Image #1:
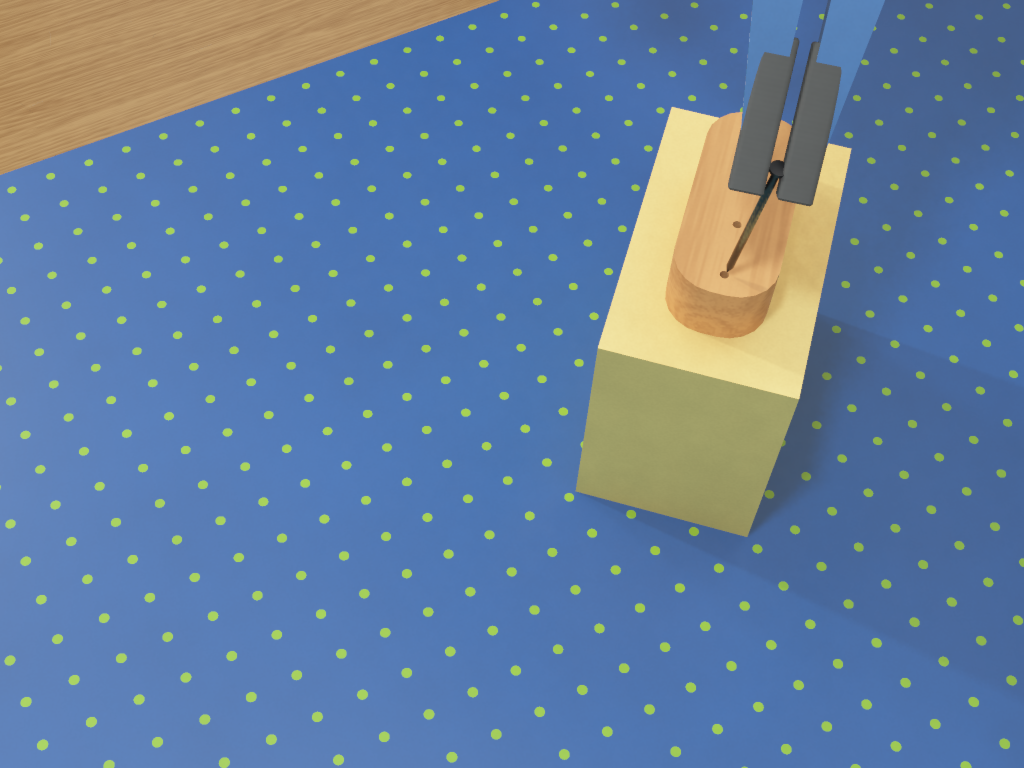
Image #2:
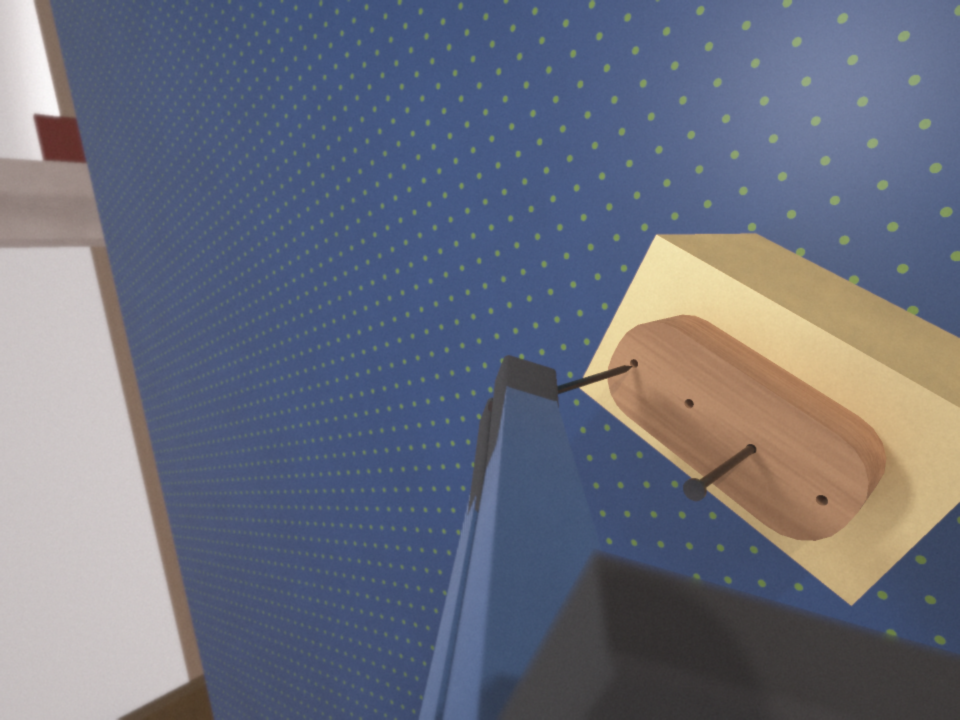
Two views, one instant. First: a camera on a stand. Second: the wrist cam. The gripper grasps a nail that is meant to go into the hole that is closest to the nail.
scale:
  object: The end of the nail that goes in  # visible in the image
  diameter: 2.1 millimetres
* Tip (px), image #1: (727, 271)
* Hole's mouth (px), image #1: (724, 274)
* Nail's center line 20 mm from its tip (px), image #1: (747, 231)
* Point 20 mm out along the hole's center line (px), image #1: (736, 226)
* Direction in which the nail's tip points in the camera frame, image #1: [-0.12, 0.44, 0.89]
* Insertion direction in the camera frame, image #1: [-0.04, 0.55, 0.83]
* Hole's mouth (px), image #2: (634, 363)
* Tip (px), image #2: (631, 366)
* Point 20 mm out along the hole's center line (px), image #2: (593, 376)
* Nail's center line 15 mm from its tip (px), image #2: (595, 378)
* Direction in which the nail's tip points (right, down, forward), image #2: [0.78, -0.19, 0.60]
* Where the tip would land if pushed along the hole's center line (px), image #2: (634, 365)
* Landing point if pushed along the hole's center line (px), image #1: (726, 274)
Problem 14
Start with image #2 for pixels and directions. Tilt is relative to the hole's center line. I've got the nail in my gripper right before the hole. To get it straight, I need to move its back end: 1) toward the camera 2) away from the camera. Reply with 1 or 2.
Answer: 1
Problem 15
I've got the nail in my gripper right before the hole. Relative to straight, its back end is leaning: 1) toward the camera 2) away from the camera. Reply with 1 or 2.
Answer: 2
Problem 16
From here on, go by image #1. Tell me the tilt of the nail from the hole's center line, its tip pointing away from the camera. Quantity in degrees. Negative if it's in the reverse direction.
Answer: 5
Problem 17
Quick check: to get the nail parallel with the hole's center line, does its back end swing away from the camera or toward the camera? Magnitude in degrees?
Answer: 5° away
